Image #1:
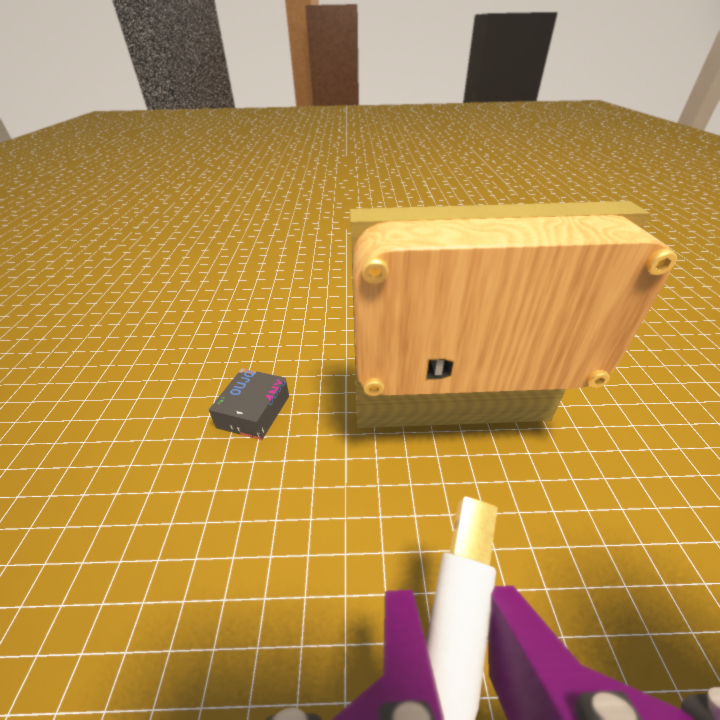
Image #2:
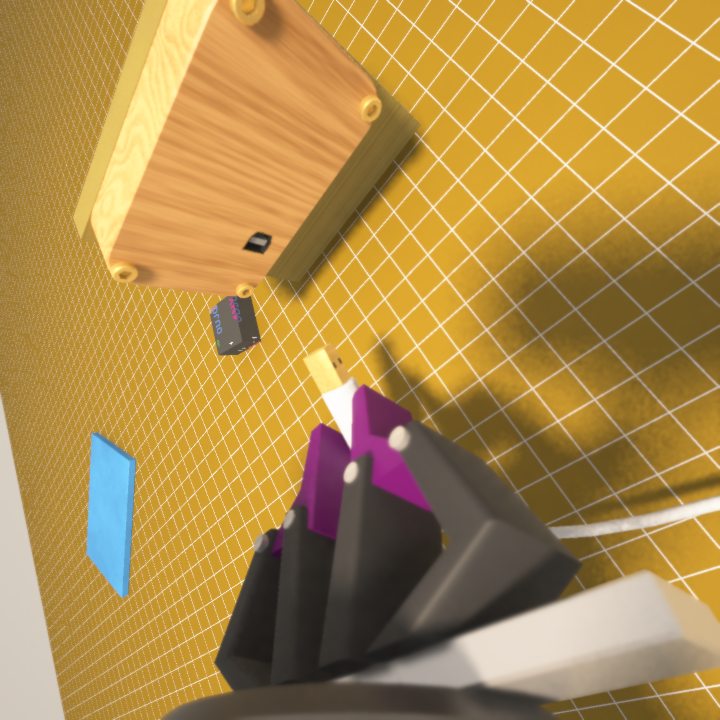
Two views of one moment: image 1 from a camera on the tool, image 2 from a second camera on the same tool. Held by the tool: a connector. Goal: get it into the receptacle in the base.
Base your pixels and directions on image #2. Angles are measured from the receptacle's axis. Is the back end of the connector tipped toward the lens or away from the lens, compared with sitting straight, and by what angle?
Away from the lens, 30°
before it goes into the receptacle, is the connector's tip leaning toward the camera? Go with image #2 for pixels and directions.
yes
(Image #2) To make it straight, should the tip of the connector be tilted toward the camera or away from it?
The tip should be tilted 30° away from the camera.
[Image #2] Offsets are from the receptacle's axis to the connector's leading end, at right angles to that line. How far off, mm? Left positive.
1 mm
